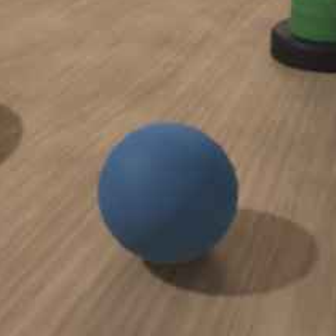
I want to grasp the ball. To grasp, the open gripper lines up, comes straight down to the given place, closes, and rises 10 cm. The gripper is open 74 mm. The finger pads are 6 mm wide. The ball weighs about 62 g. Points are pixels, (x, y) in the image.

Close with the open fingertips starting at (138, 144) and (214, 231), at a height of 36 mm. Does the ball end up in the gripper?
Yes
